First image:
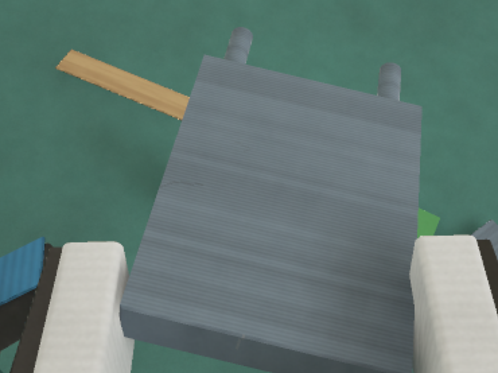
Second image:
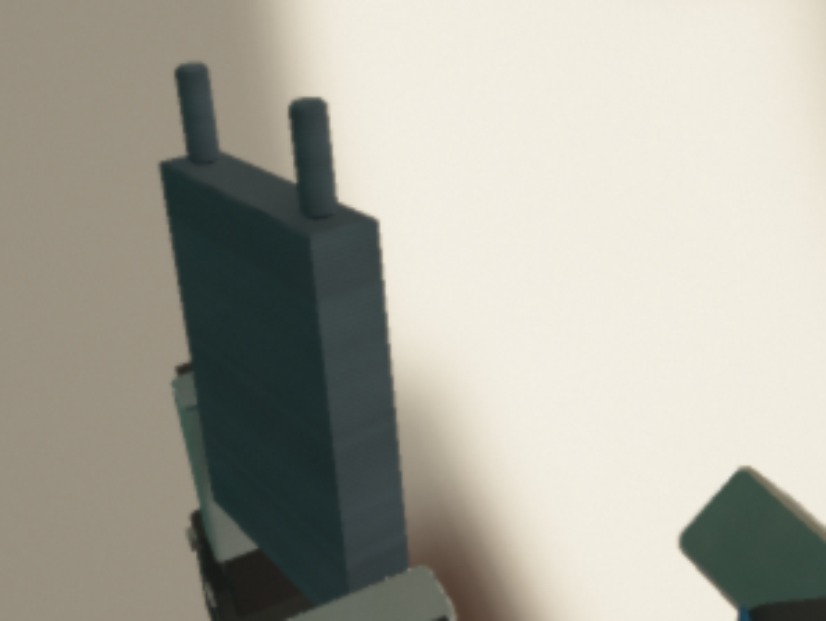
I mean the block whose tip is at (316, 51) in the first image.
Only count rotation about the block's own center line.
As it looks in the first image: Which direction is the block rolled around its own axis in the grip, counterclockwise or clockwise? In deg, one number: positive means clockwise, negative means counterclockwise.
11
